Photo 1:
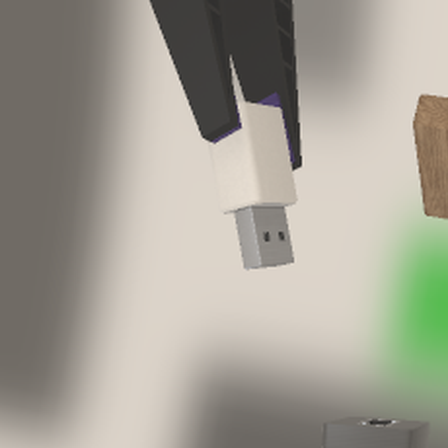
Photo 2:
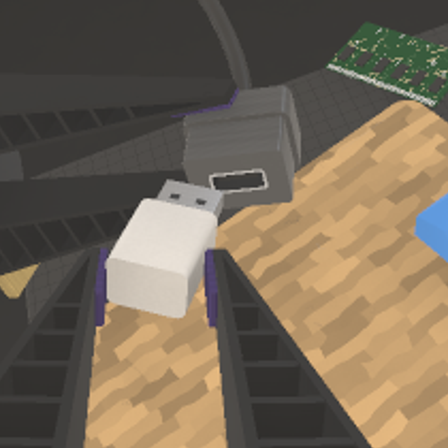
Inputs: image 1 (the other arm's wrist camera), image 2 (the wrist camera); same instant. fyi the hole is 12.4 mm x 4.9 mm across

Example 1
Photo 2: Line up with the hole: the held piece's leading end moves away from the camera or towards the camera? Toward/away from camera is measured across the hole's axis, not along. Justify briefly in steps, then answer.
Photo 2: tip at [194, 193], hole at [238, 181]
Photo 1: tip at [270, 266], hole at [379, 422]
Let g be the gap along the axis, d the offset away from photo 2's camera, and s the offset to the right in photo 2
s ≈ -9.2 mm
In photo 2 it looks 3.5 mm out along the axis: 0.67 g + 0.75 d + 0.02 s = 3.5
In photo 1 it looks 30.3 mm out along the axis: 1.0 g - 0.04 d + 0.06 s = 30.3
Solving: g = 30.0 mm, d = -21.9 mm
Answer: away
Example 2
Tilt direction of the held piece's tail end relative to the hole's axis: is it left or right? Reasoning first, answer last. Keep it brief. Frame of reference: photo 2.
Tip at [194, 193]
30 mm back along its center line: [149, 280]
If it were straight, that would be at [176, 304]
The difference has a component of 29.5 px left
At about 5.54 px/mm, that's 29.5 / 5.54 = 5.3 mm
Its tail end leans asin(5.3 / 30) = 10° that way, so its tip points right
Answer: left
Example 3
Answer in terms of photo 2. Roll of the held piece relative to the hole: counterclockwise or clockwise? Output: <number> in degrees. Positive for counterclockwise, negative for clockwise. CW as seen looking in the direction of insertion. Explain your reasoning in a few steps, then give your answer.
Across its tip, its midline runs from [166, 187] to [223, 199]
Matched to the hole, that would run from [167, 194] to [222, 192]
So it's rolled about 16° clockwise
Answer: -16
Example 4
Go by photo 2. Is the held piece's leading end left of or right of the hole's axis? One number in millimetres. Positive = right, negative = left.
-9.2
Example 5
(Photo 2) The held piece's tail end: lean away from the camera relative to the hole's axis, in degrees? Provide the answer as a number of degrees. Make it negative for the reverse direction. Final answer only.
-9
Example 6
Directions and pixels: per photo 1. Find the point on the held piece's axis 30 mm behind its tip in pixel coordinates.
[244, 123]
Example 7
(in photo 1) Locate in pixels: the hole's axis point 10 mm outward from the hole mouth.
[382, 371]
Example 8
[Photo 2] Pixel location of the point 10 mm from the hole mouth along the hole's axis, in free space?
[235, 209]
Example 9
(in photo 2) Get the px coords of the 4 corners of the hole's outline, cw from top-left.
[211, 176], [261, 171], [265, 186], [215, 191]
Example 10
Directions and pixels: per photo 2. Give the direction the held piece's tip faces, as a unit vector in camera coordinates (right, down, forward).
[0.30, -0.53, 0.79]
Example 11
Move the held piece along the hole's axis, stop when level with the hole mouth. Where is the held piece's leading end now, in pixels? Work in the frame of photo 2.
[209, 105]
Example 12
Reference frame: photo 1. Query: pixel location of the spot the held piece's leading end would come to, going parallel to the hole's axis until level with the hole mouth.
[262, 415]
